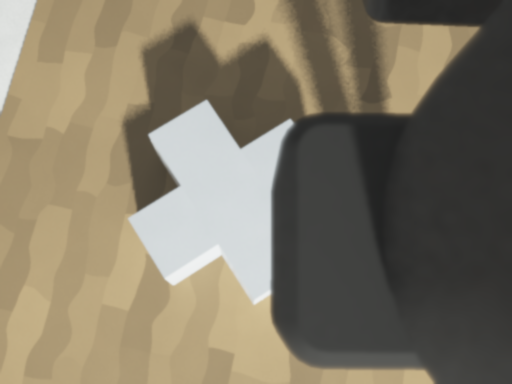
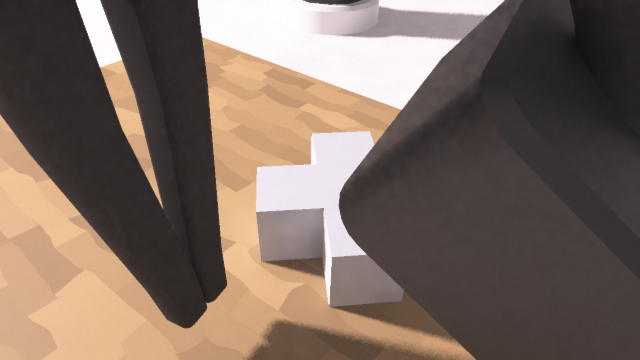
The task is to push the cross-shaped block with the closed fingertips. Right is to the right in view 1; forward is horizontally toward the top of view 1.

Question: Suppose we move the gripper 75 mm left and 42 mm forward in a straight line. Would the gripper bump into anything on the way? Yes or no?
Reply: Yes
